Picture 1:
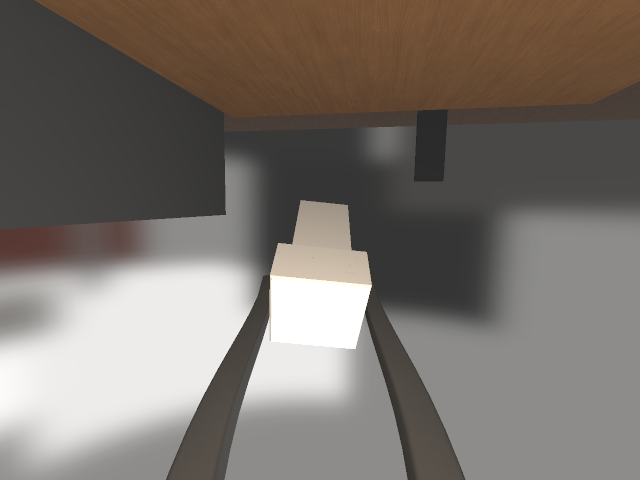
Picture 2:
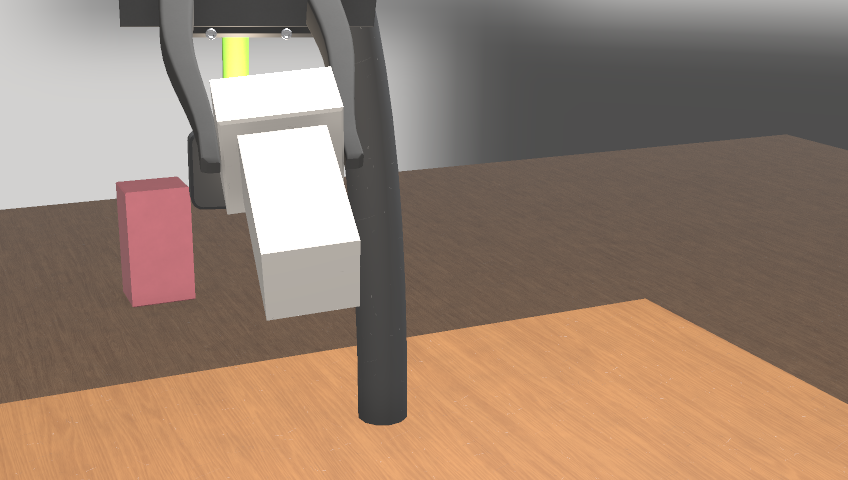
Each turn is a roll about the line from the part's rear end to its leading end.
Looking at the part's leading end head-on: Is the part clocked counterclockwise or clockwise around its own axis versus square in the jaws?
Counterclockwise
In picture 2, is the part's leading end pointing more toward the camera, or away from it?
Toward
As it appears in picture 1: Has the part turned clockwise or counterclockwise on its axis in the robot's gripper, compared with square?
Clockwise
